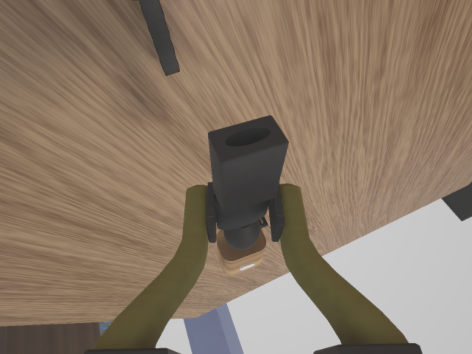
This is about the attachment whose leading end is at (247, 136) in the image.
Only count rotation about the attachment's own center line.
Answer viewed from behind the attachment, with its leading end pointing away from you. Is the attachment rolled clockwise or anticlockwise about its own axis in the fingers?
clockwise
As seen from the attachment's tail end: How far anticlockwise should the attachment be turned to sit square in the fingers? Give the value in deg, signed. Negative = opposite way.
+20
